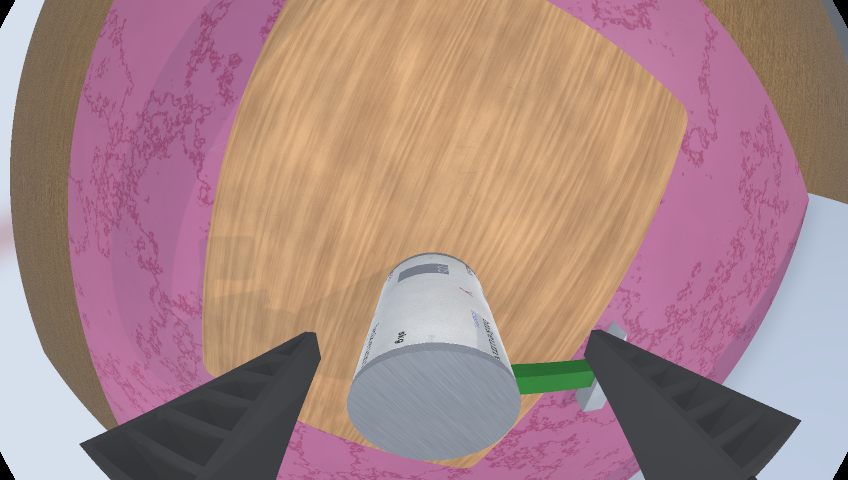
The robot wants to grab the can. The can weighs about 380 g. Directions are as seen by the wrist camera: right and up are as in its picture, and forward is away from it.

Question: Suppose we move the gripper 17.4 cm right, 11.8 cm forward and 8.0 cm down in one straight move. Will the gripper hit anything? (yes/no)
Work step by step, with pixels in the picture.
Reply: Path of the gripper's tip: [459, 352] to [628, 366]
Height above the table: 12.0 cm to 2.6 cm
After 2.4 cm, a finger hits the can at [380, 361].
Answer: yes

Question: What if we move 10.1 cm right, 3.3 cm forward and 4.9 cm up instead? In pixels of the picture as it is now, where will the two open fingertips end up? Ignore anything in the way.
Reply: [573, 208] and [695, 216]

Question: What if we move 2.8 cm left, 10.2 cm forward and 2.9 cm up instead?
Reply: [330, 248] and [466, 250]
